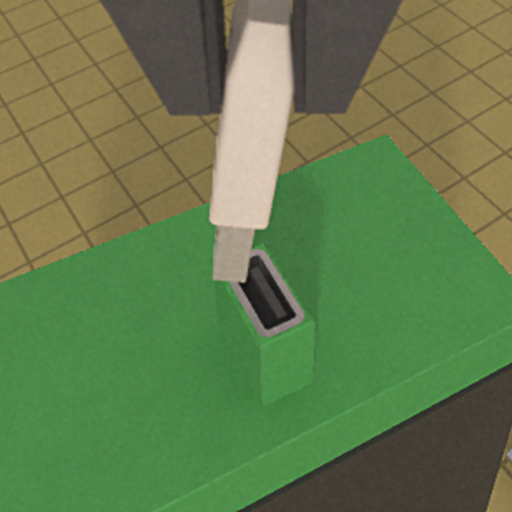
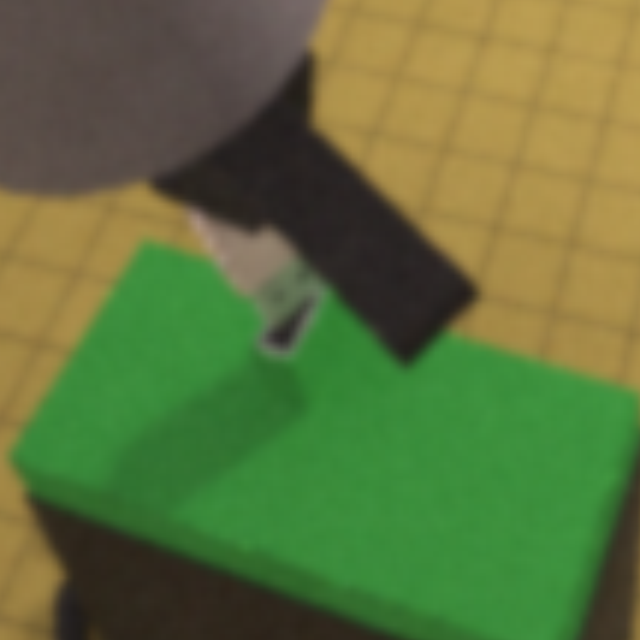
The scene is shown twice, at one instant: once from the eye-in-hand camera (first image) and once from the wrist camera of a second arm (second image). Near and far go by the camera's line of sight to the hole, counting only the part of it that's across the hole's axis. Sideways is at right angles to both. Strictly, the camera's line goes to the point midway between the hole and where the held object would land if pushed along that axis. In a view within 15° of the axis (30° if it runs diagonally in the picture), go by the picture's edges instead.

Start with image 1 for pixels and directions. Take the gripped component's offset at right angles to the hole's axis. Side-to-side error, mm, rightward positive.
-4.2 mm

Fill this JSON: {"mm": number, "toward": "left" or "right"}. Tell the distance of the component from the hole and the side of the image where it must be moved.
{"mm": 4.2, "toward": "right"}

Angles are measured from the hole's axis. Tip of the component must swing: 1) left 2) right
2

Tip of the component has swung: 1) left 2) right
1

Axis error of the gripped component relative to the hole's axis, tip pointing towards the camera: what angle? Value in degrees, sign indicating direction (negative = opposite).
4

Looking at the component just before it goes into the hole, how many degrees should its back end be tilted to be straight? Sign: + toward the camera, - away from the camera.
+4°

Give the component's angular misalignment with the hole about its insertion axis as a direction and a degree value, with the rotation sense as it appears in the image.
clockwise 27 deg

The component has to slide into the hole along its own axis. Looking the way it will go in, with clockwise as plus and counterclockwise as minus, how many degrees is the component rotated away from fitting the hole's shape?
+27°
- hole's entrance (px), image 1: (262, 291)
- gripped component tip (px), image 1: (230, 247)
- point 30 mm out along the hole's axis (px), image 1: (257, 146)
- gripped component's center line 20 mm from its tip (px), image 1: (247, 137)
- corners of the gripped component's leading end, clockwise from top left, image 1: (216, 214), (248, 217), (245, 283), (211, 280)
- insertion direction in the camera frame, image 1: [-0.02, 0.73, 0.68]
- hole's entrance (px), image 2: (291, 317)
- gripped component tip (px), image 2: (294, 298)
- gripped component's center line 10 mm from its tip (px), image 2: (275, 264)
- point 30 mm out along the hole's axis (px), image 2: (258, 220)
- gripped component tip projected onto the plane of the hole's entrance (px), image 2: (305, 331)
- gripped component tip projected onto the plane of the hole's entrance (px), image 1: (233, 292)

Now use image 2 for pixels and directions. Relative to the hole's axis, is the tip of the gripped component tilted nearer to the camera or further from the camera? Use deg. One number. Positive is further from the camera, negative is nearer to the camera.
-7

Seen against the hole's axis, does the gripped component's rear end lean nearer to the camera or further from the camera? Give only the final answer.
further

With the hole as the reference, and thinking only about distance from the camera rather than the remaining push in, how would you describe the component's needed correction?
Further from the camera

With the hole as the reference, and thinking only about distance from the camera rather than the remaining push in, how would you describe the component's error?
Closer to the camera than the target
